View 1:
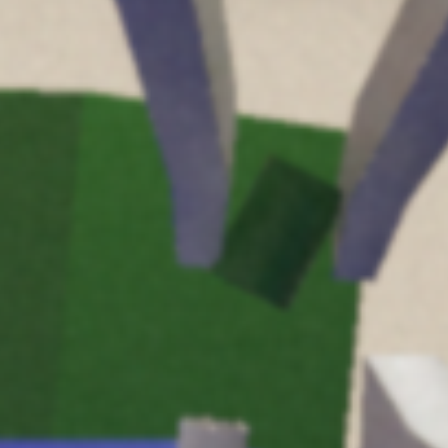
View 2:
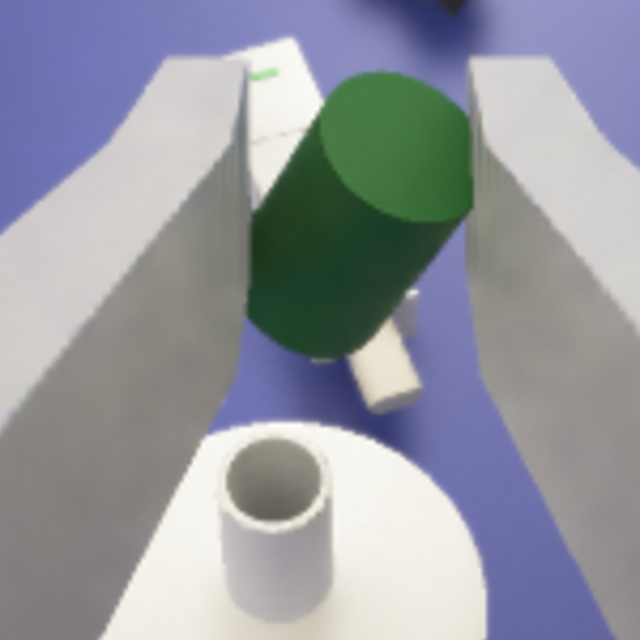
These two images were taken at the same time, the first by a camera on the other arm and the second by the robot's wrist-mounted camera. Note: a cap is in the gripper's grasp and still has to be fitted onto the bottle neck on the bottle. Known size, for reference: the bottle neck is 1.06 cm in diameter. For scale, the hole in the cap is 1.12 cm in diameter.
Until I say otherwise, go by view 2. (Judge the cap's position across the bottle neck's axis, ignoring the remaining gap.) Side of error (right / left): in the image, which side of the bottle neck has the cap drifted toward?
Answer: Right
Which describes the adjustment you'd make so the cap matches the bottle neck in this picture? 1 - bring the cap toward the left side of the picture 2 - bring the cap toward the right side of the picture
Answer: 1
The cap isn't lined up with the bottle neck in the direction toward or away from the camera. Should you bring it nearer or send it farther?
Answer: Nearer
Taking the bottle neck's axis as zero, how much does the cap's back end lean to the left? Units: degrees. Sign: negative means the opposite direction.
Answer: -22
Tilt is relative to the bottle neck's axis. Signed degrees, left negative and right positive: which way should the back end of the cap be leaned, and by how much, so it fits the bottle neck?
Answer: -22°
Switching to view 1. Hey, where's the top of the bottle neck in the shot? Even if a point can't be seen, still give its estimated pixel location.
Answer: (214, 424)
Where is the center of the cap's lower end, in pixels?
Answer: (247, 290)
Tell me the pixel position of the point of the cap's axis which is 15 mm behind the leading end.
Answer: (291, 207)
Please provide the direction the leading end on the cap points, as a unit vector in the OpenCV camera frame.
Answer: [-0.46, 0.88, 0.10]
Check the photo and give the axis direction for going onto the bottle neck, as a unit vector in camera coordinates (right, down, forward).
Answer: [-0.09, 0.99, 0.04]
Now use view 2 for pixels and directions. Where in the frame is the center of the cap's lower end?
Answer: (308, 285)
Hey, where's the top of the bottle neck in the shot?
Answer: (273, 479)
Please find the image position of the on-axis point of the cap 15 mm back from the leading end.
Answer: (375, 188)
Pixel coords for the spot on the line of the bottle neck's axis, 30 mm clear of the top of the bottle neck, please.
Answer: (262, 285)
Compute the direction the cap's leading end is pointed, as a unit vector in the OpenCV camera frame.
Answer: [-0.38, 0.62, 0.69]
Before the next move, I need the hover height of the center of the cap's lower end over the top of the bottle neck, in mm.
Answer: 21.3
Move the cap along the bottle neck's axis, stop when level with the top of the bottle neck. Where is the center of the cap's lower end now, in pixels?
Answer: (312, 420)
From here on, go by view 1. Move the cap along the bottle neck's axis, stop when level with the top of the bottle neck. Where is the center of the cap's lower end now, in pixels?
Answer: (234, 422)
